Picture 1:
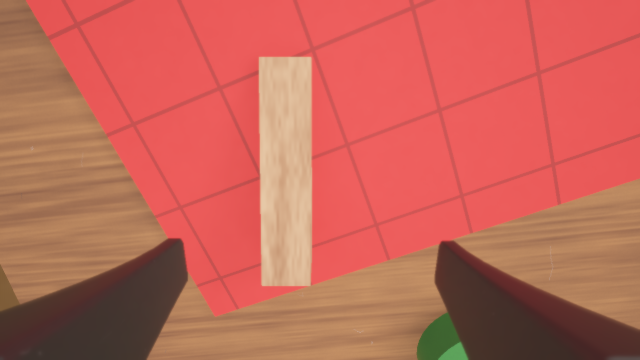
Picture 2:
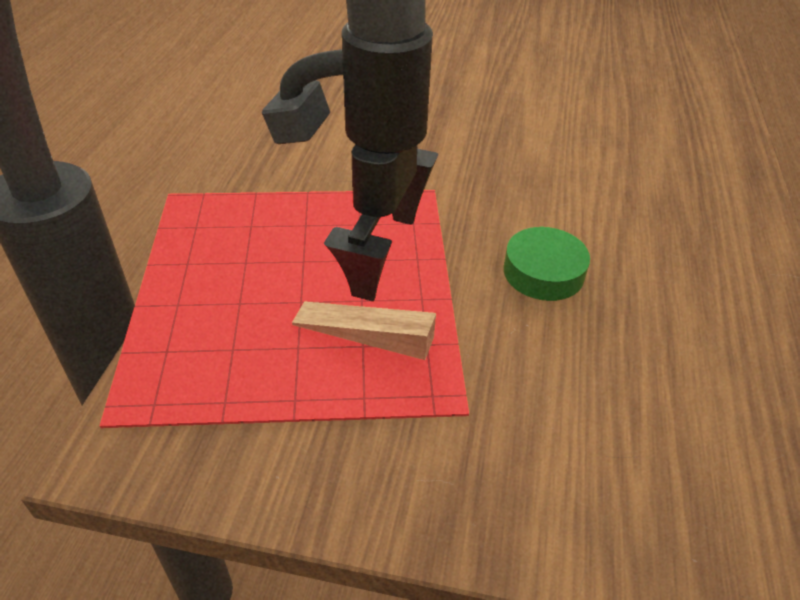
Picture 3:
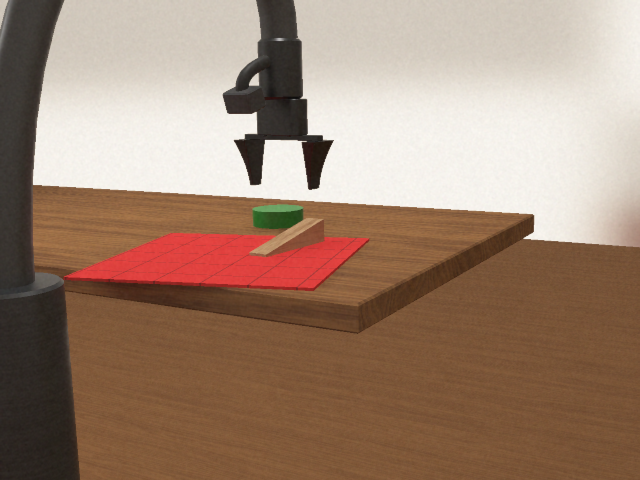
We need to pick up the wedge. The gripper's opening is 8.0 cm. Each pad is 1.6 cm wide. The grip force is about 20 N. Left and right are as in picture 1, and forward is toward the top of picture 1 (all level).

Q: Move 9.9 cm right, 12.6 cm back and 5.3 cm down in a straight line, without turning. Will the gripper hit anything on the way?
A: Yes.
